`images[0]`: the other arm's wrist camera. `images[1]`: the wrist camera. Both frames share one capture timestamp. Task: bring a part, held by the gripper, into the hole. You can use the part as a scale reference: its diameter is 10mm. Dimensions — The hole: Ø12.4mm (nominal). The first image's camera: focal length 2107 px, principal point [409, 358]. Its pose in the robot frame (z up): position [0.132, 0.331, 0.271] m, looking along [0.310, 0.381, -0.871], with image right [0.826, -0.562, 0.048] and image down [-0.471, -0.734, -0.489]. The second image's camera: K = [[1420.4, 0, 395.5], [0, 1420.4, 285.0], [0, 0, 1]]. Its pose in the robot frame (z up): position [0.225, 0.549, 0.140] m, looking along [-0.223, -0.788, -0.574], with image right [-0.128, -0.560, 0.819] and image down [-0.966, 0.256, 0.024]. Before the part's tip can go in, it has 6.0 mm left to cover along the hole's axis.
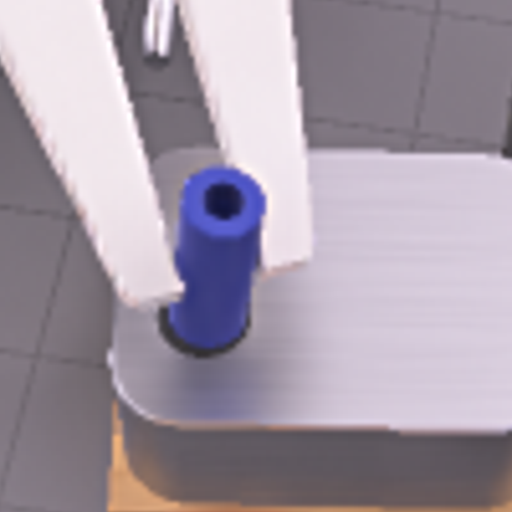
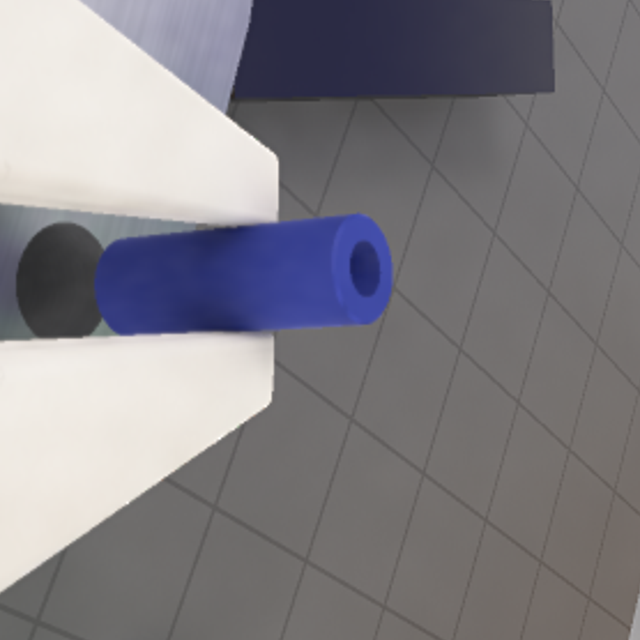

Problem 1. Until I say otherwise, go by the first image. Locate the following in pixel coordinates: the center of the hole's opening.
[204, 316]
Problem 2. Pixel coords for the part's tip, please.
[207, 312]
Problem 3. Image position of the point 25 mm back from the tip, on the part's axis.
[222, 212]
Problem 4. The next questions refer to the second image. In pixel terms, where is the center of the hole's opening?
[65, 284]
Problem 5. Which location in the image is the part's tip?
[129, 287]
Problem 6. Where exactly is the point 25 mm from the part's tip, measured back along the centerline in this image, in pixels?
[340, 270]
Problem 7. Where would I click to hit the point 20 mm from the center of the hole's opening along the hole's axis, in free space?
[214, 289]
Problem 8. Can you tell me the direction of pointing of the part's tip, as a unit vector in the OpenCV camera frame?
[-0.86, 0.06, 0.51]
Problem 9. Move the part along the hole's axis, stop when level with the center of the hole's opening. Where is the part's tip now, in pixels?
[87, 286]
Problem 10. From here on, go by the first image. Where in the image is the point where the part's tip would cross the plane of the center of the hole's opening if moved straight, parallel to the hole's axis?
[209, 336]
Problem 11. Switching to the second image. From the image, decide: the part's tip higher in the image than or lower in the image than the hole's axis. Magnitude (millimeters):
0 mm
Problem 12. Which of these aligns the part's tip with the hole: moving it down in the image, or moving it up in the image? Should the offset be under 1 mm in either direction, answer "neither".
neither
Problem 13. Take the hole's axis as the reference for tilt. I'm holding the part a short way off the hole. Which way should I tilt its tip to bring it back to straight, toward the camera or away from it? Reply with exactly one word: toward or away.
away
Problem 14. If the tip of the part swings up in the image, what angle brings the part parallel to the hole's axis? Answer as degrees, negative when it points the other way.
5
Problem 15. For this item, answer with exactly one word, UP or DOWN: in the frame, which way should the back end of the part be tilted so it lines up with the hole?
DOWN
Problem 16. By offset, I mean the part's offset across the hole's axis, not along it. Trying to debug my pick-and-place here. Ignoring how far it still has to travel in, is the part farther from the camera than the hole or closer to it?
Farther
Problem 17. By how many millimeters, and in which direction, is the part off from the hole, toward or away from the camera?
3 mm away from the camera
